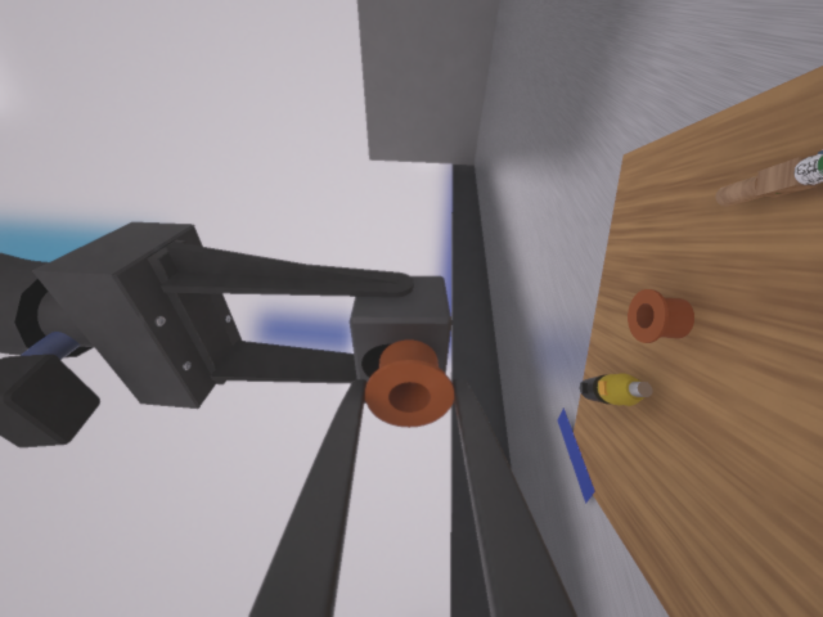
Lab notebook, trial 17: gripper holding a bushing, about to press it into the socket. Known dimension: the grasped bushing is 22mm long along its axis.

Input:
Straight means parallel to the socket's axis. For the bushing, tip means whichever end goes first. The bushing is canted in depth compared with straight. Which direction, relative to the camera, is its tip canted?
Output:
Away from the camera
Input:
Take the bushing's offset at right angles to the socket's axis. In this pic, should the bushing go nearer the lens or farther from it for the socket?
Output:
Farther
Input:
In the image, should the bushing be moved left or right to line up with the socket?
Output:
Left
